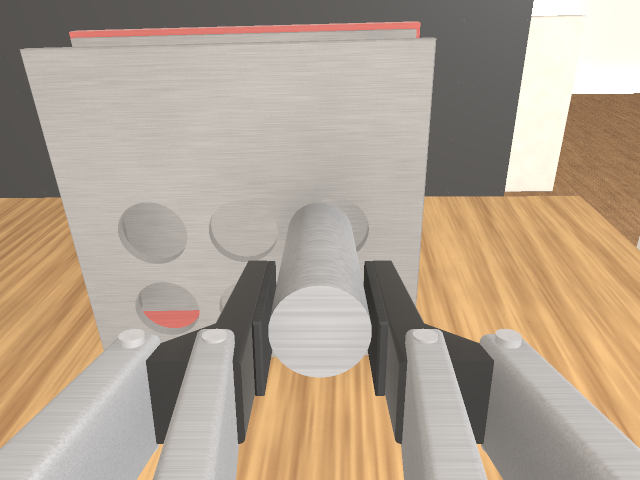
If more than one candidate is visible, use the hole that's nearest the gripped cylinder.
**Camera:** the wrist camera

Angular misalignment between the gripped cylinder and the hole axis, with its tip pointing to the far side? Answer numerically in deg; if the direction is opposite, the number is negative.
8
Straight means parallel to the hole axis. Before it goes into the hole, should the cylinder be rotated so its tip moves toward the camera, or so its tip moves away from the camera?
It should be rotated so its tip moves toward the camera.
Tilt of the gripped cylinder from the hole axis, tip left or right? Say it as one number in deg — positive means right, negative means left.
0
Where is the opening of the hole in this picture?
(334, 230)
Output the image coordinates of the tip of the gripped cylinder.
(320, 233)
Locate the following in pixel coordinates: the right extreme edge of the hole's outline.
(368, 229)
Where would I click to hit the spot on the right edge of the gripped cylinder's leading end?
(352, 232)
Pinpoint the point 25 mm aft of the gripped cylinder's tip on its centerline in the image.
(320, 257)
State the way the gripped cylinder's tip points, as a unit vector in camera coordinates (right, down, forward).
[0.00, -0.32, 0.95]
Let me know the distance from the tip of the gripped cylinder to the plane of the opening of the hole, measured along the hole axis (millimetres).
3 mm
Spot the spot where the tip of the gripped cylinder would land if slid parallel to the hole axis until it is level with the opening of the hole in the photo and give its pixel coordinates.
(320, 230)
